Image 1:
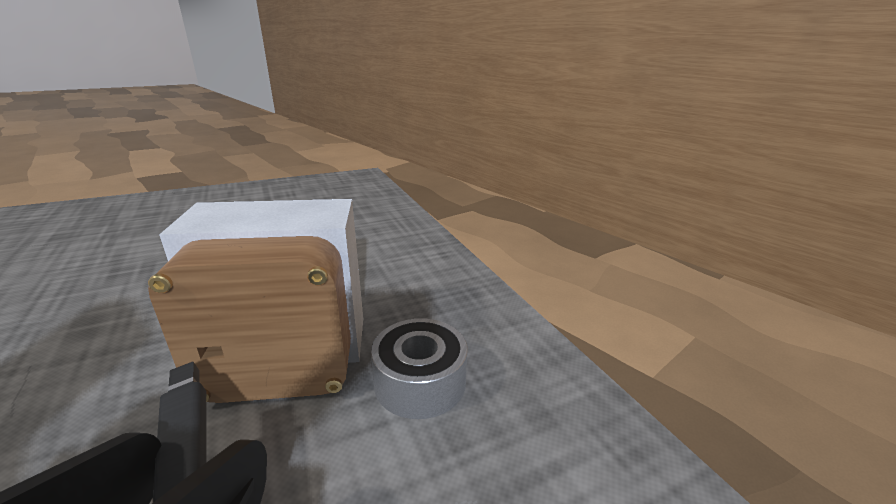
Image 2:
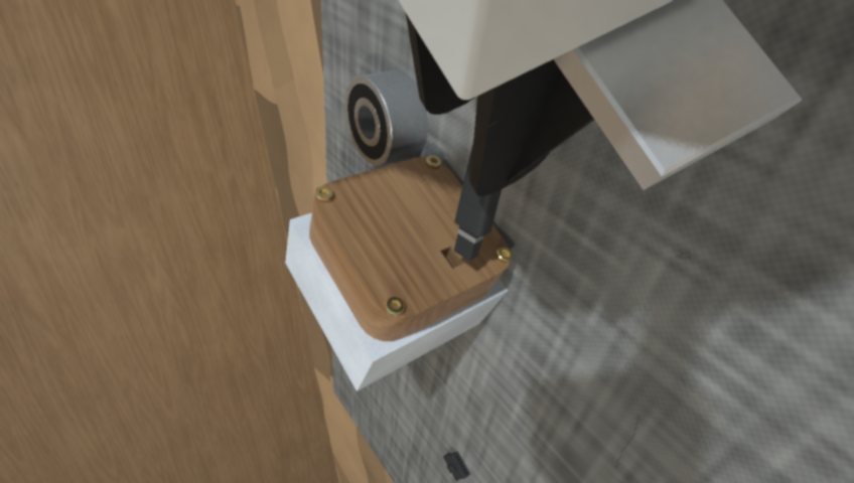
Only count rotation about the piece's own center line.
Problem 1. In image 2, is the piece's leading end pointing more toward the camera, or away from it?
Away

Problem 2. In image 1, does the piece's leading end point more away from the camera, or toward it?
Away

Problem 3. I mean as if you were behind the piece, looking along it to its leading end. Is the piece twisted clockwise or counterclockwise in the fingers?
Counterclockwise
